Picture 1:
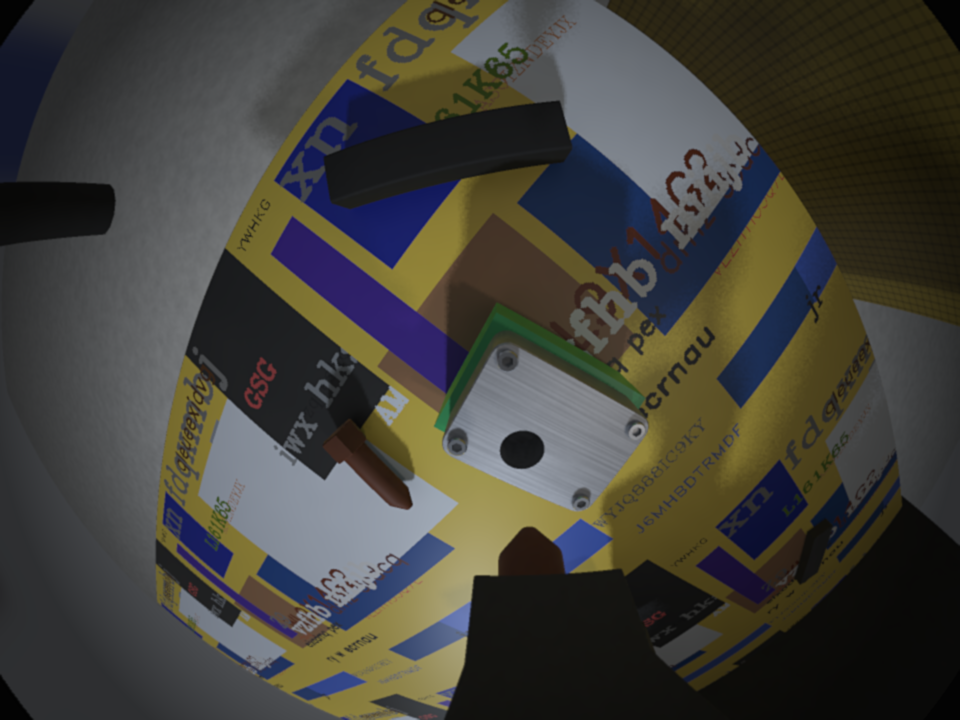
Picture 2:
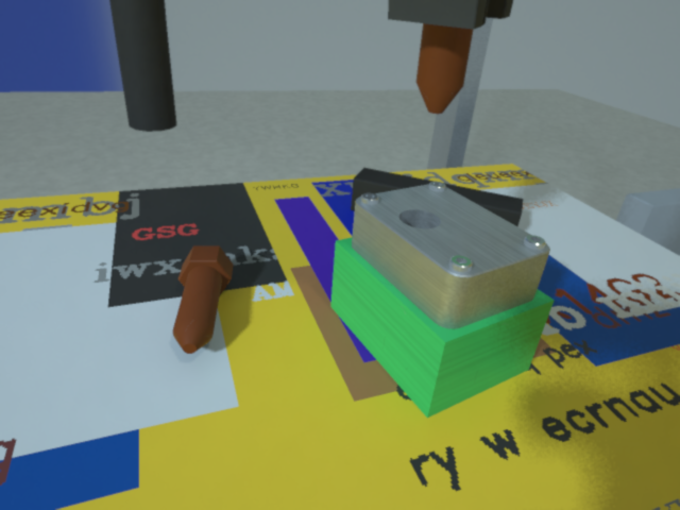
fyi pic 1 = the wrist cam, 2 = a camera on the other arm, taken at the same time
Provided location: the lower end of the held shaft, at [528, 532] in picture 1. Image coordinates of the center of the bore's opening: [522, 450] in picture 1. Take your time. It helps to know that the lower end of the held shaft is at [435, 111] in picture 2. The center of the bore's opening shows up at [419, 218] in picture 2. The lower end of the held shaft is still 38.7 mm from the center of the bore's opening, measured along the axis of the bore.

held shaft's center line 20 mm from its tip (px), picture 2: [445, 44]

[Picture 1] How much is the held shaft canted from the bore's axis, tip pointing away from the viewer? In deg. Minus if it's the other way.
-3
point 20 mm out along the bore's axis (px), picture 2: [428, 166]

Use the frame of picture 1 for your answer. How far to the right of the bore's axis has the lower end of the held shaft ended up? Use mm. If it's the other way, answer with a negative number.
-1
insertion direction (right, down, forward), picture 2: [-0.07, 0.86, 0.50]
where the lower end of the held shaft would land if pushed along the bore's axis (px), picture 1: [520, 454]

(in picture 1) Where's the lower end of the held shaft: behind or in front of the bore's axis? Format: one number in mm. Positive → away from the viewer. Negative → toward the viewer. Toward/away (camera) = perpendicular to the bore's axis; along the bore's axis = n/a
2

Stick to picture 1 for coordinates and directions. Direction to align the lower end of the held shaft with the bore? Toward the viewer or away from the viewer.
toward
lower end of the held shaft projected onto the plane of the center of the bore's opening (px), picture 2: [417, 220]
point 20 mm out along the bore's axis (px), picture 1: [526, 484]
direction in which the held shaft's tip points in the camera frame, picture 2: [-0.04, 0.84, 0.54]
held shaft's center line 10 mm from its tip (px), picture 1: [530, 563]
